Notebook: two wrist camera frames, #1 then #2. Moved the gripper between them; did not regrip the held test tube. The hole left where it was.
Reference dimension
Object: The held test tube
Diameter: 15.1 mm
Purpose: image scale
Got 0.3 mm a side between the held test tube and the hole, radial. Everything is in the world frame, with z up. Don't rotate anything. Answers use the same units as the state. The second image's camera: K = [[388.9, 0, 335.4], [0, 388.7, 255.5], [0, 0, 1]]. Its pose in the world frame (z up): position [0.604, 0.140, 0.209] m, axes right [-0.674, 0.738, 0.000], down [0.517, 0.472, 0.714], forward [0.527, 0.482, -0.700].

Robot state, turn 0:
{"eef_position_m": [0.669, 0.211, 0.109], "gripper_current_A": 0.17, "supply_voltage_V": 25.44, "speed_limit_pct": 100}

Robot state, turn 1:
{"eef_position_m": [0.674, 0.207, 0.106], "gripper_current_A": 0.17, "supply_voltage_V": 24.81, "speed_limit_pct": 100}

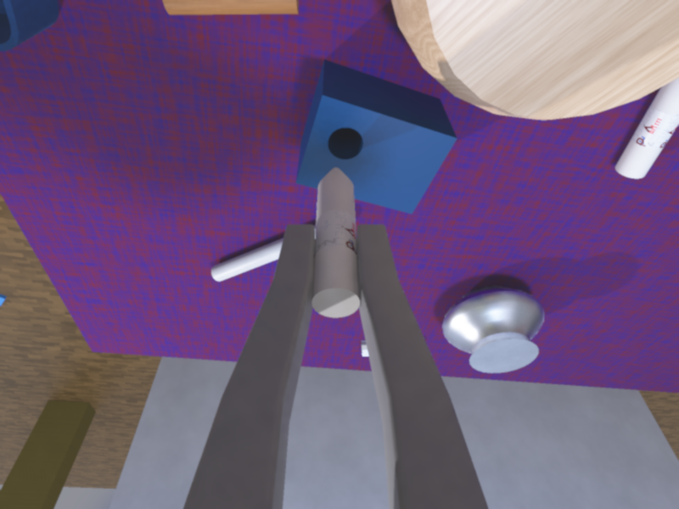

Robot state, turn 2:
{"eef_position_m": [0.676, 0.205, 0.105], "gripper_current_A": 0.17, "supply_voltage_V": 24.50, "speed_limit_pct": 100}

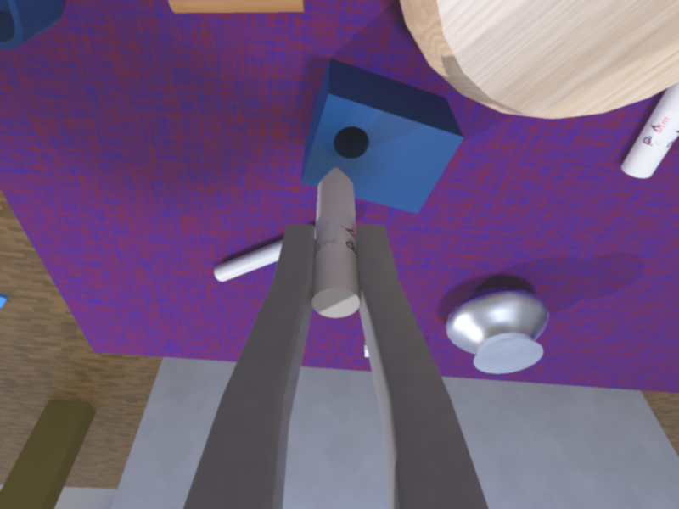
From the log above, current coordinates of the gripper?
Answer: [0.676, 0.205, 0.105]
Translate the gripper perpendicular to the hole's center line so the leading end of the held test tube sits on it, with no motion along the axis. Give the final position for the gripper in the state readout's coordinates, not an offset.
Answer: [0.664, 0.204, 0.105]
